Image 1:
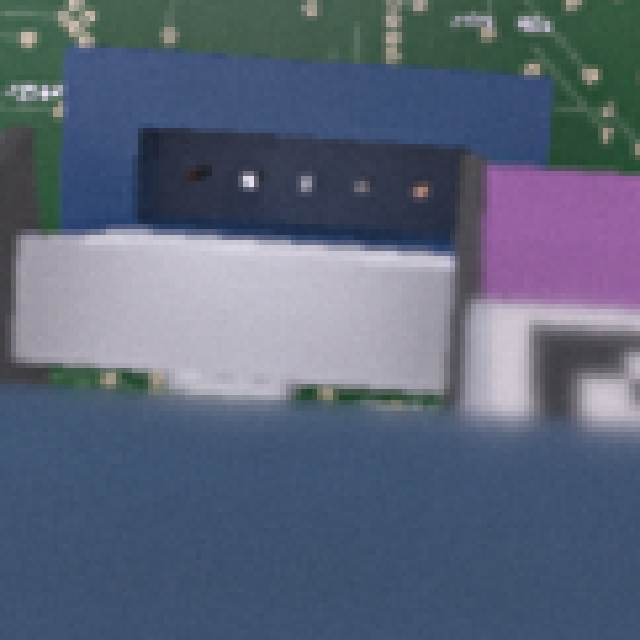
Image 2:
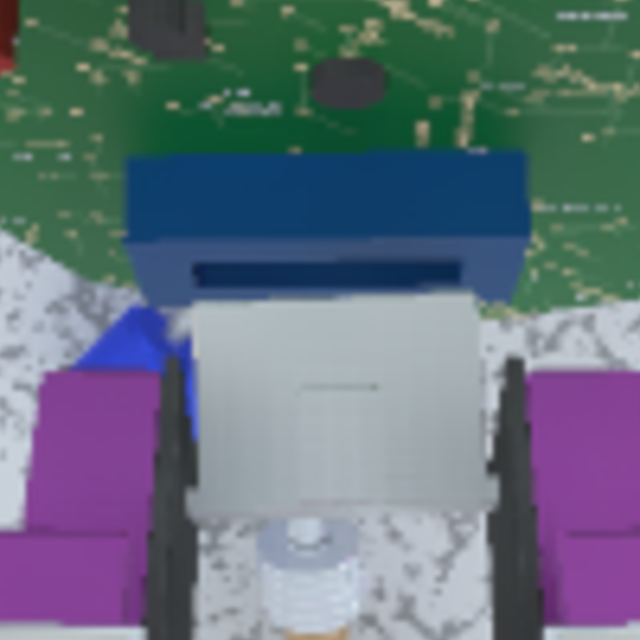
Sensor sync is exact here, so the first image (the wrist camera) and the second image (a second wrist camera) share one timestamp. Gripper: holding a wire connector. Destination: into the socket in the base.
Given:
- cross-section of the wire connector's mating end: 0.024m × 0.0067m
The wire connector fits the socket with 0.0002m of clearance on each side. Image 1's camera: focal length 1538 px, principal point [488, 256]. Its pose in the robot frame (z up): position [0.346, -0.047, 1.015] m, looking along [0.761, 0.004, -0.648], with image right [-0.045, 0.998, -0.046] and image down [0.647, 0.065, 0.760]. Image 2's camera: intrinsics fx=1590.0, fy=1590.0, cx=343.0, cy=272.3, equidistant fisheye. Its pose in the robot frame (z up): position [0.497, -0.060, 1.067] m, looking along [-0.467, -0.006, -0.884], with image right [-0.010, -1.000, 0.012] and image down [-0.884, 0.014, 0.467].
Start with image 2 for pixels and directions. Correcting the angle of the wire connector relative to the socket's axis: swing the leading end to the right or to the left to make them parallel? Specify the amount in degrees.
Right, 2 degrees
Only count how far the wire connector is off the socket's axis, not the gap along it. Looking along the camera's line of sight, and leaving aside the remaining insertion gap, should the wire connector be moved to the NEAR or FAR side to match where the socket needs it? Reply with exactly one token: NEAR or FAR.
FAR
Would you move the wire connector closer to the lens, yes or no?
No
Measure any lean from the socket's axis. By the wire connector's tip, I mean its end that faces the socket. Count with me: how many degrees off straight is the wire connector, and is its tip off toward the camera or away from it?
4 degrees, toward the camera.
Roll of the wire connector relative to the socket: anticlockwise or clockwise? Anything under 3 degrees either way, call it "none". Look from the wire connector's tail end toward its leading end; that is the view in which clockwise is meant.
none
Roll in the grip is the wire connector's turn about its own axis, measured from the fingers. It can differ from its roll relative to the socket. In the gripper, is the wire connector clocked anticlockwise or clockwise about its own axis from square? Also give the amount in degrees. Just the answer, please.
Clockwise, 1 degree
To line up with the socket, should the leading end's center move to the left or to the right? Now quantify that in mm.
Left, 0.6 mm
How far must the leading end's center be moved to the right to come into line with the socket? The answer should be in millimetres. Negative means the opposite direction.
-0.6
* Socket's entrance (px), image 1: [303, 186]
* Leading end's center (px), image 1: [280, 291]
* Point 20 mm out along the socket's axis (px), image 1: [262, 214]
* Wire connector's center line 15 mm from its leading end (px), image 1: [240, 310]
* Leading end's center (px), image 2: [334, 305]
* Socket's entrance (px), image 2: [328, 274]
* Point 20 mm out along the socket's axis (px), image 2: [331, 490]
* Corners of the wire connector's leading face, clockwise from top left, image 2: [191, 301], [477, 290], [470, 309], [198, 320]
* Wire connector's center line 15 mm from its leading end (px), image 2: [342, 479]
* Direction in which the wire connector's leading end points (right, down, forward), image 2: [-0.04, -0.96, 0.27]
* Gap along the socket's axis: 5.4 mm
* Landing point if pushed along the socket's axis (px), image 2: [334, 247]
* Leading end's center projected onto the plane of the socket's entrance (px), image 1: [290, 280]
